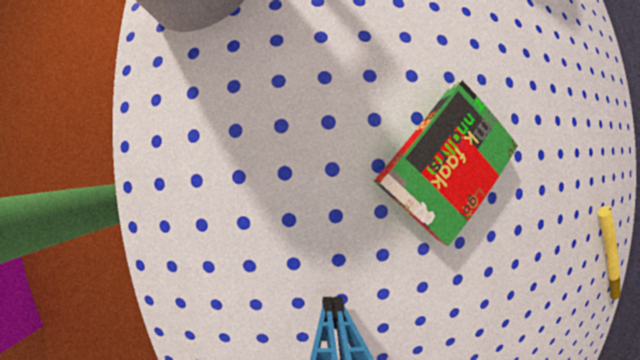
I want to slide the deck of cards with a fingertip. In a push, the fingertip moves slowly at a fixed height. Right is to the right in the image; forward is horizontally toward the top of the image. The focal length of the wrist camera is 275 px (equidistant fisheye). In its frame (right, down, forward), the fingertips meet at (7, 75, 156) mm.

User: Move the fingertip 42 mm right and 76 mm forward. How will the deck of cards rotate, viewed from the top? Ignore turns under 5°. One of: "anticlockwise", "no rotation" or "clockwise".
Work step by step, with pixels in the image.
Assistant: The push goes from (331, 302) to (404, 178).
In the image, it goes mostly up.
The center of mass is at (452, 162).
The push's line passes left of the center of mass.
Pushing up, left of the center of mass, turns it clockwise.
Answer: clockwise

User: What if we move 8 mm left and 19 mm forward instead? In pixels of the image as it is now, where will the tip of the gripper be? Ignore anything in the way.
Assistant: (319, 274)
